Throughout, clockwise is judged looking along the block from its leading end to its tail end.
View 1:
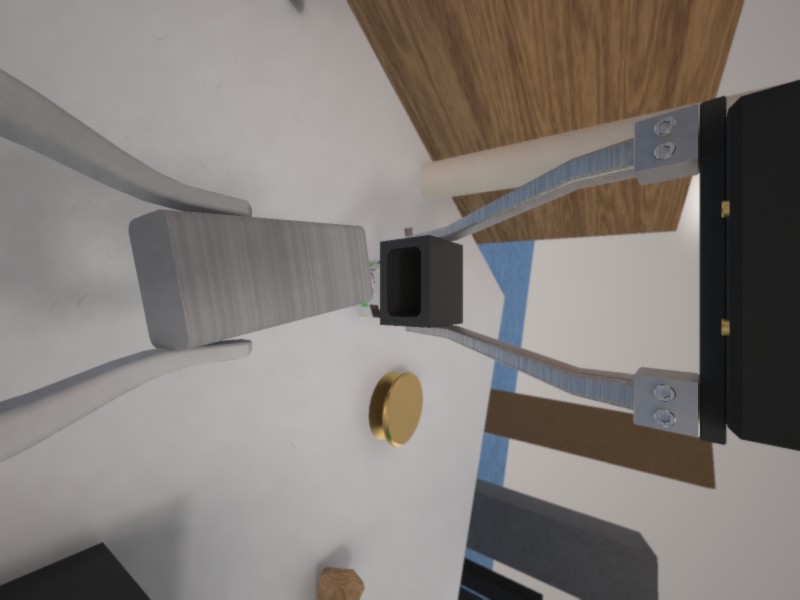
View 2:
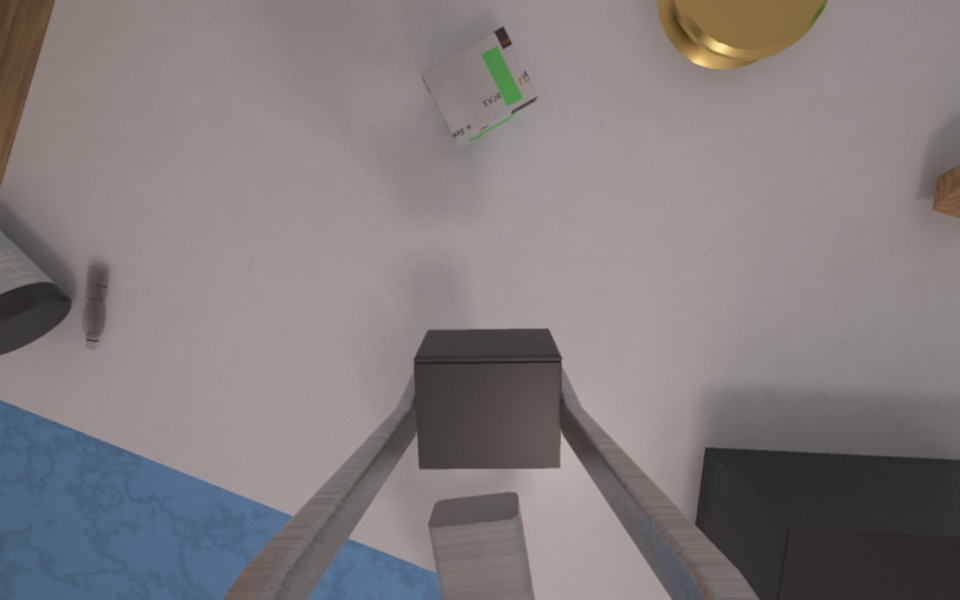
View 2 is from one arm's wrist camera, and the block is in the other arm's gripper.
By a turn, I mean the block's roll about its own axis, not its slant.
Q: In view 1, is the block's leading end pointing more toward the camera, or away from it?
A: away

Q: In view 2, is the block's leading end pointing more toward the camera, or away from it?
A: toward
